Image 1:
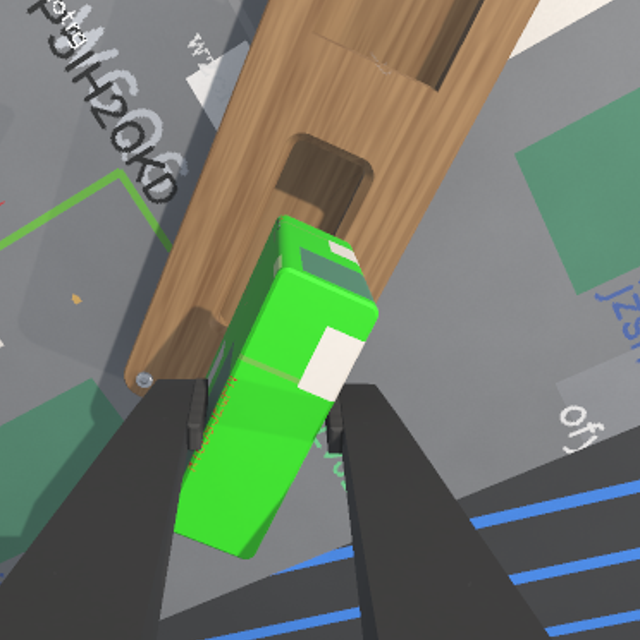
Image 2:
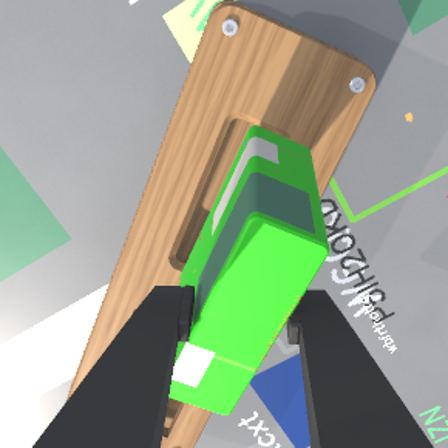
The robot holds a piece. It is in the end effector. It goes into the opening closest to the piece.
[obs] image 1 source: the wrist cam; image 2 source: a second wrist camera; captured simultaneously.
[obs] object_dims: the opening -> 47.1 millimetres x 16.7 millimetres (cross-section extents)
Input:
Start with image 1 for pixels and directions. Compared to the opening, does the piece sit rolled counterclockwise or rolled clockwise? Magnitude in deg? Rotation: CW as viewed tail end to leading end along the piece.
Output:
Clockwise, 1 degree
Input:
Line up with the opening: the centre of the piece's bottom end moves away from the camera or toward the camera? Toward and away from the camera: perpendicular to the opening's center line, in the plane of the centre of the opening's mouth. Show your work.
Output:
Image 1: leading end at (267, 334), opening at (287, 252)
Image 2: leading end at (241, 217), opening at (228, 204)
Let g be the gap along the axis, d the offset away from image 1's camera, and s the offset to the right in image 1
s ≈ -2.0 mm
In image 1 it looks 16.4 mm out along the axis: 0.33 g + 0.94 d + 0.02 s = 16.4
In image 2 it looks 3.5 mm out along the axis: 0.34 g - 0.93 d - 0.15 s = 3.5
Solving: g = 29.2 mm, d = 7.2 mm
=> Toward
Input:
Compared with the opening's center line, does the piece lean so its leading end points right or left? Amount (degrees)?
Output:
Left, 2 degrees
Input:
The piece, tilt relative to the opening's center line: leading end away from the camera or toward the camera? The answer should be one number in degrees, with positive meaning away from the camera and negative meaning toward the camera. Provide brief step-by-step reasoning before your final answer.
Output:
If it were straight, the piece would be seen about 25° from end-on
It's seen about 18° from end-on
Its tail end leans 25 - 18 = 7° toward the camera, so its leading end points away from the camera
=> 7
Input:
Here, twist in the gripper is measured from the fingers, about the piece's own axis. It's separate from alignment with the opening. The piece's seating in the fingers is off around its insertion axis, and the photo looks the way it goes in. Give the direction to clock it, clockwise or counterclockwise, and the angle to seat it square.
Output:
counterclockwise, 23°
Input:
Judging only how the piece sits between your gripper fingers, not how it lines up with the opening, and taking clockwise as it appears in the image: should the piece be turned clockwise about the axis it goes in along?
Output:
No
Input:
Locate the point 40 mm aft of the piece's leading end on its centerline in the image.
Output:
(265, 413)
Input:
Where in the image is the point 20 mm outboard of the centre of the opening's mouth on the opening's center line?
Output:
(283, 285)
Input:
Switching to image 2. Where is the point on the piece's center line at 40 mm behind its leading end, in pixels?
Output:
(239, 314)
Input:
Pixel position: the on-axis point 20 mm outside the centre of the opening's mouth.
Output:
(229, 230)
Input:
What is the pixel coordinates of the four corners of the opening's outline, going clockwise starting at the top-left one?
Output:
(233, 117), (288, 140), (223, 280), (173, 262)
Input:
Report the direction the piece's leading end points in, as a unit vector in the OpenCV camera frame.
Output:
[0.03, -0.57, 0.82]
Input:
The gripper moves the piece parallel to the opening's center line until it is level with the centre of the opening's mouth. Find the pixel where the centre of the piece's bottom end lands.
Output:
(237, 180)
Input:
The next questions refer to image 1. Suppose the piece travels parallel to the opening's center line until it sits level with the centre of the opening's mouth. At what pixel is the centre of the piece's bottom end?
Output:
(274, 281)
